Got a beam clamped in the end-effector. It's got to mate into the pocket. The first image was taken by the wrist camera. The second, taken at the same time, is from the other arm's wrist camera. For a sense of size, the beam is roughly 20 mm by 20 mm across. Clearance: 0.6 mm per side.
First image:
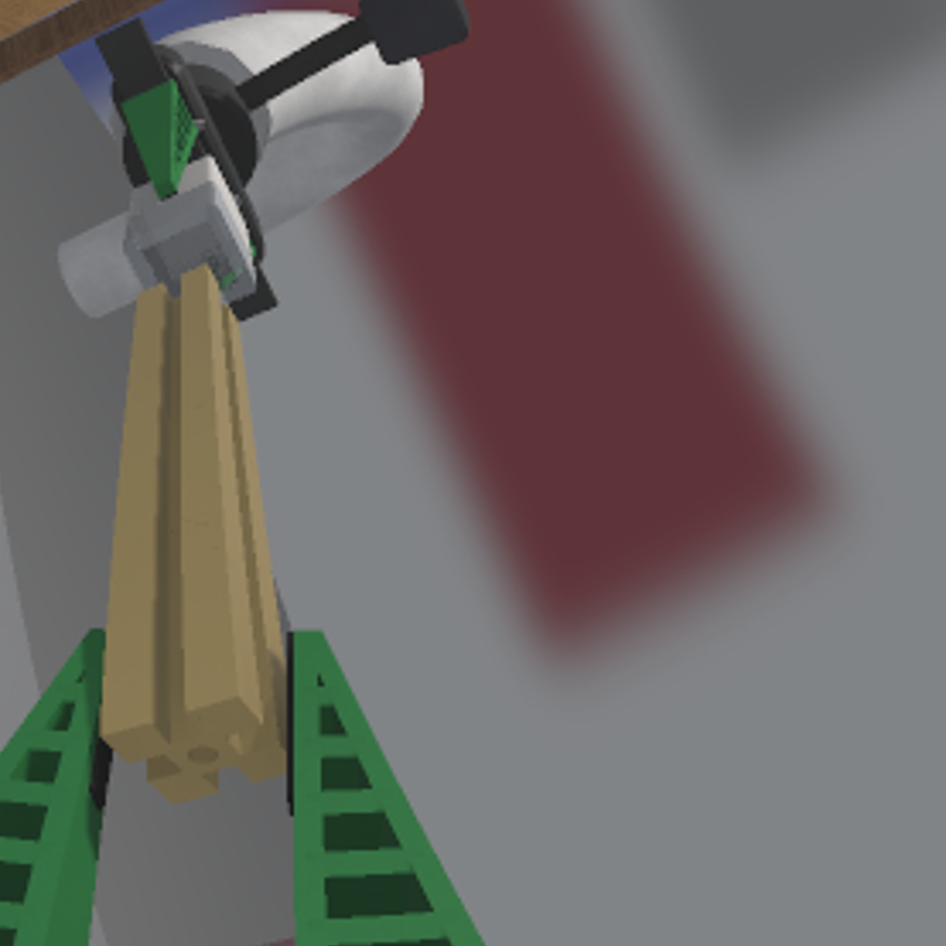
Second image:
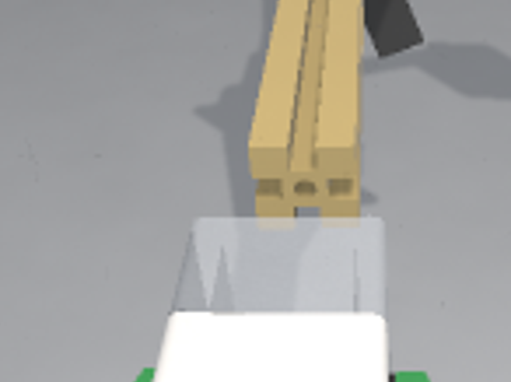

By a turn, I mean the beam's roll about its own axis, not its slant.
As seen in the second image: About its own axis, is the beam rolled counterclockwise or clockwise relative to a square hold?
Clockwise
